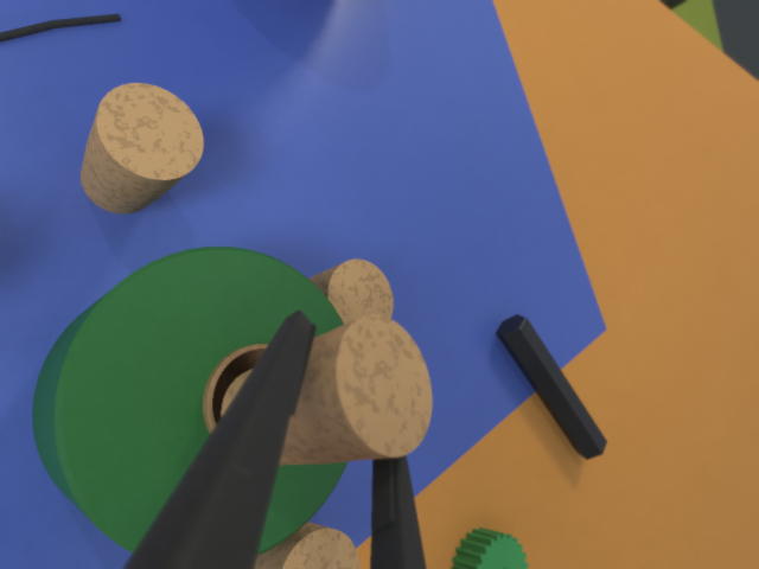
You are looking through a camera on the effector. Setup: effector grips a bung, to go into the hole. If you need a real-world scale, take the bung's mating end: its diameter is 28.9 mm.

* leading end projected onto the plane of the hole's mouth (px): [252, 415]
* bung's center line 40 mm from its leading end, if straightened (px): [347, 419]
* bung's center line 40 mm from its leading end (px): [370, 387]
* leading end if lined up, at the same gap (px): [274, 400]

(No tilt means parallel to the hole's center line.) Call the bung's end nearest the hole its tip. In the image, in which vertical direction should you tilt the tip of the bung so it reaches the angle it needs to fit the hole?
Up

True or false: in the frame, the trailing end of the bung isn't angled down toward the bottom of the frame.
True
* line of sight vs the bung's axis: 36°
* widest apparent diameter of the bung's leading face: 96 px
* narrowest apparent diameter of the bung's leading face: 78 px
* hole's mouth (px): [263, 400]
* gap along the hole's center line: 0.70 cm
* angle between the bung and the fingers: 64°

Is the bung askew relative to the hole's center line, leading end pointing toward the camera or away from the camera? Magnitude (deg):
toward, 10°
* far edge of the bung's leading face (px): [300, 417]
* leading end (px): [263, 415]
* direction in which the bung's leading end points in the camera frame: [-0.73, 0.31, 0.60]

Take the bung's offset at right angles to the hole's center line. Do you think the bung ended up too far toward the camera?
Yes

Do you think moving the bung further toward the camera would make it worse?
Yes
